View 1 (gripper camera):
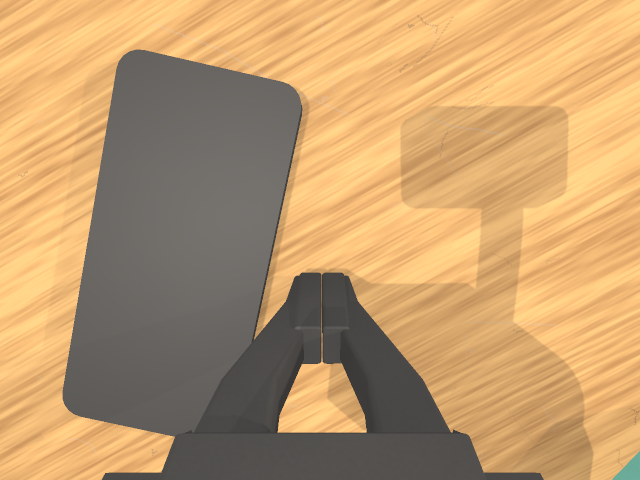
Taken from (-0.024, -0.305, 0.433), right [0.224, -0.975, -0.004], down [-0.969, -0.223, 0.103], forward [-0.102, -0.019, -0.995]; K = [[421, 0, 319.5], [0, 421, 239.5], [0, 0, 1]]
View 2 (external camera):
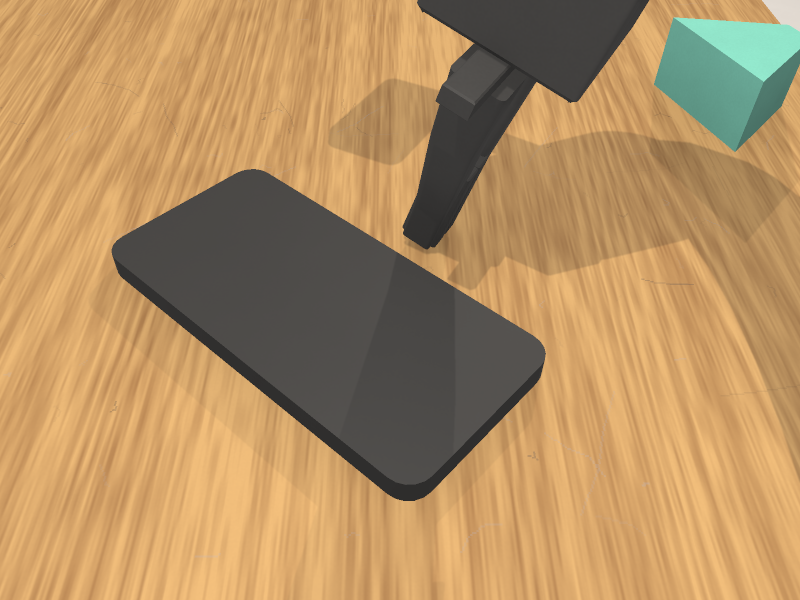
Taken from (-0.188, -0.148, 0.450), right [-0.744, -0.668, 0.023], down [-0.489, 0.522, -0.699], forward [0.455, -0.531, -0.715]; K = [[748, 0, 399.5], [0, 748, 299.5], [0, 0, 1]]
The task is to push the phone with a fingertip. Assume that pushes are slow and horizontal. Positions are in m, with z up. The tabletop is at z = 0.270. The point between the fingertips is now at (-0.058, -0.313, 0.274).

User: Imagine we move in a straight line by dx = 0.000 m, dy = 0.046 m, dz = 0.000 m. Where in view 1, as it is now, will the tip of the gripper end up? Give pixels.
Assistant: (204, 262)

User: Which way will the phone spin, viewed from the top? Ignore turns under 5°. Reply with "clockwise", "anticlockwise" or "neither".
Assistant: neither

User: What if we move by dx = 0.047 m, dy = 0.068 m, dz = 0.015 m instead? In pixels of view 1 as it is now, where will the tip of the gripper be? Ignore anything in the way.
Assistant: (154, 116)
